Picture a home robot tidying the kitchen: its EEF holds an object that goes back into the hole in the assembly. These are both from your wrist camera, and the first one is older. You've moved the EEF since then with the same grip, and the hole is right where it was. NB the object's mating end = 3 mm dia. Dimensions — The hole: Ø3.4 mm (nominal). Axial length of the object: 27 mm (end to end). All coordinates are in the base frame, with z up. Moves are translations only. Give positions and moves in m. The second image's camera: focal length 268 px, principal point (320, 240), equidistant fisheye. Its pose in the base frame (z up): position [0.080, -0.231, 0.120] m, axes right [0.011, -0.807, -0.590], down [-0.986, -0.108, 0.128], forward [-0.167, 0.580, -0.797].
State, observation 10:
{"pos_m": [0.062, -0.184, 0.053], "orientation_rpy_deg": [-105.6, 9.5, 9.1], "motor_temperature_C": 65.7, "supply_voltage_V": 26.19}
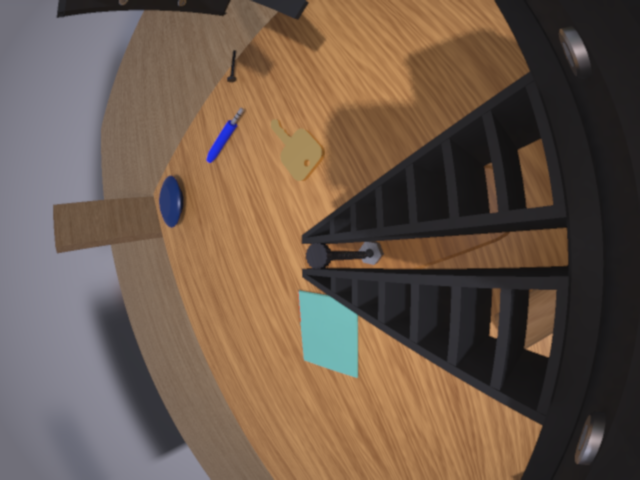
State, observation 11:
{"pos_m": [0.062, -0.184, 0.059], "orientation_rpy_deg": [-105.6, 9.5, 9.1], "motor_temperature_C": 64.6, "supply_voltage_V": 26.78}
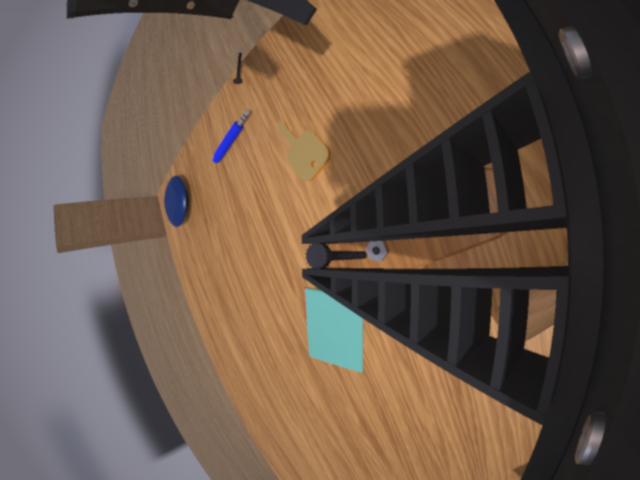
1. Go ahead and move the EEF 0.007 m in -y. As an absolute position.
[0.062, -0.191, 0.059]
